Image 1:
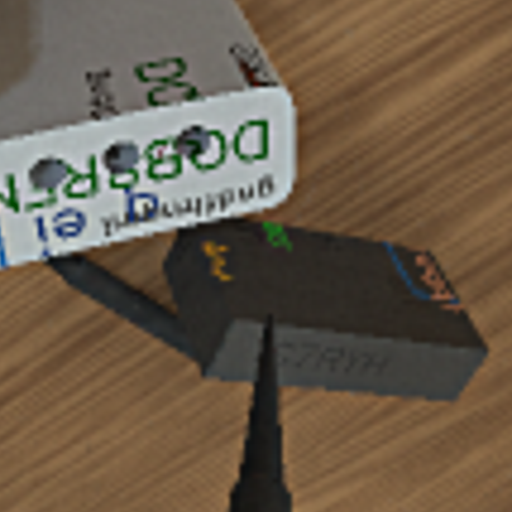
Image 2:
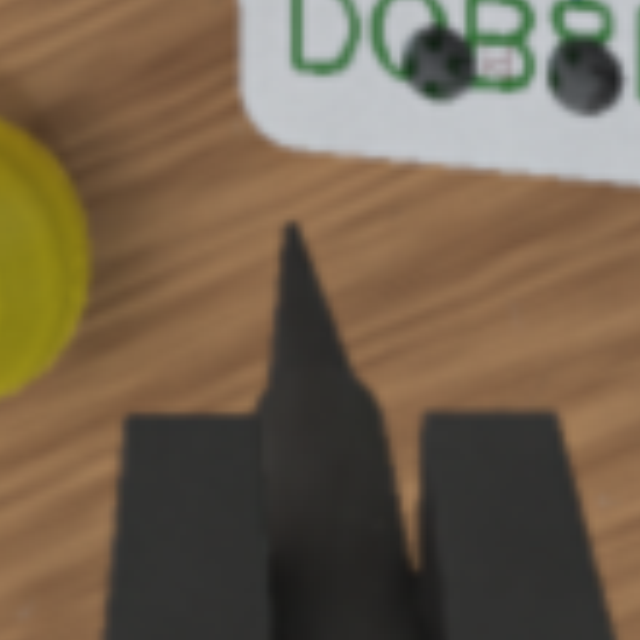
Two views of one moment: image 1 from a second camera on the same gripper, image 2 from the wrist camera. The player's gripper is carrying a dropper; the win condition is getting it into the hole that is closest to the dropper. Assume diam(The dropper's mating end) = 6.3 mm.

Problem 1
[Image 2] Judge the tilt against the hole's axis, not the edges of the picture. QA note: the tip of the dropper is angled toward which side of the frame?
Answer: Left
